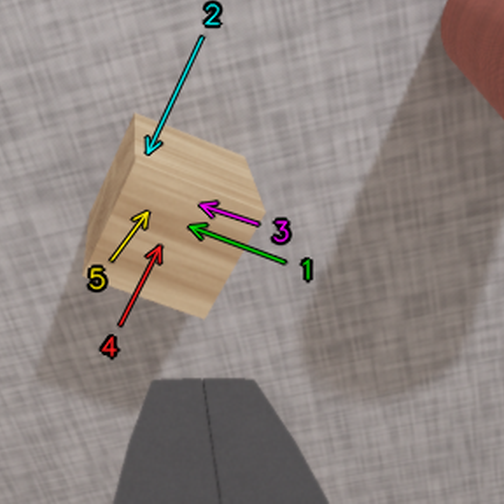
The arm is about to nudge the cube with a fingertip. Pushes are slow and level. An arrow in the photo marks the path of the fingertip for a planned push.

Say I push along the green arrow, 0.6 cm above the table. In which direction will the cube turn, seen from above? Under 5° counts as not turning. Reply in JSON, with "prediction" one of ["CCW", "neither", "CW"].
{"prediction": "CW"}
